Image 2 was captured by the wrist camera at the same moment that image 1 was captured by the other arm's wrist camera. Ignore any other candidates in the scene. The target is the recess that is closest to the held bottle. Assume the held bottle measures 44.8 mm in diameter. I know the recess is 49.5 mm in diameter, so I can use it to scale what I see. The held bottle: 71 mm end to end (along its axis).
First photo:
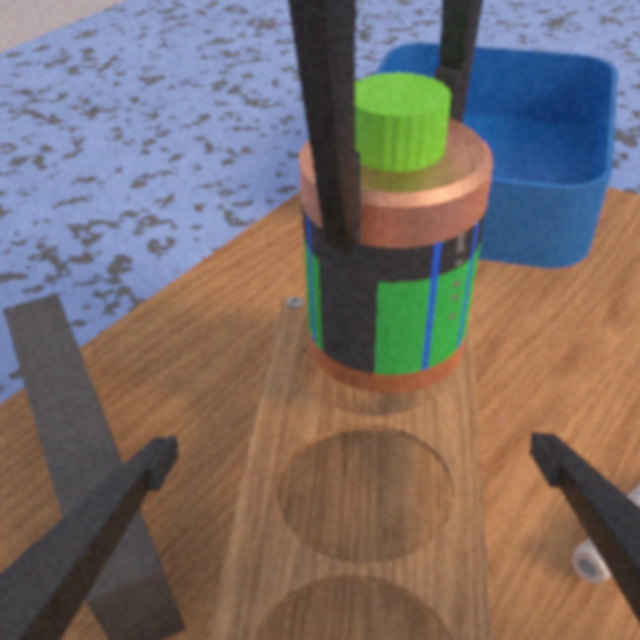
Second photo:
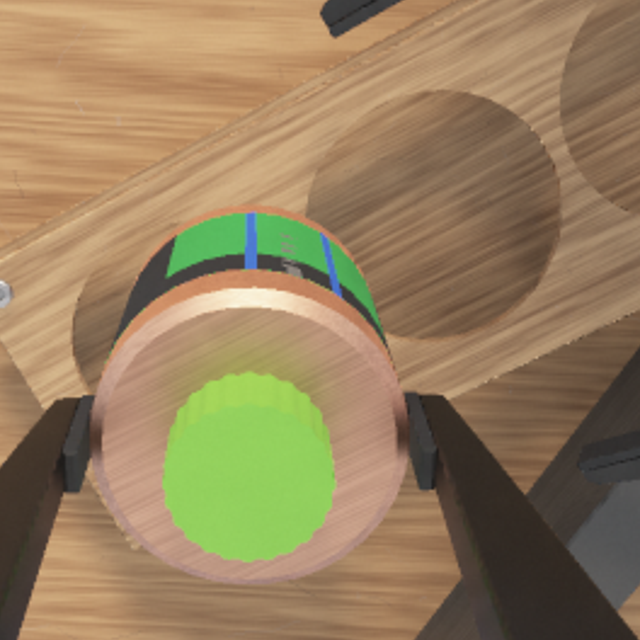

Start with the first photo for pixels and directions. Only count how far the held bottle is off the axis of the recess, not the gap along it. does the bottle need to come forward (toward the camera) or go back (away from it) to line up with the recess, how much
back, 15 mm
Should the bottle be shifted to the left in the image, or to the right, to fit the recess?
It should be shifted to the left.
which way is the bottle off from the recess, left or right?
right
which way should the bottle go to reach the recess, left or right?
left
